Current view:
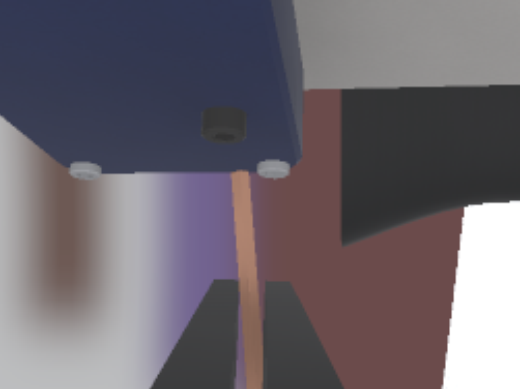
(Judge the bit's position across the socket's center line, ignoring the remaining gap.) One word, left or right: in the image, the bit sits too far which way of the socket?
right

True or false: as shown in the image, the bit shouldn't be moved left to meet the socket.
False

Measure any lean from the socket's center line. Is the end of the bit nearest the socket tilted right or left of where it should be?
left
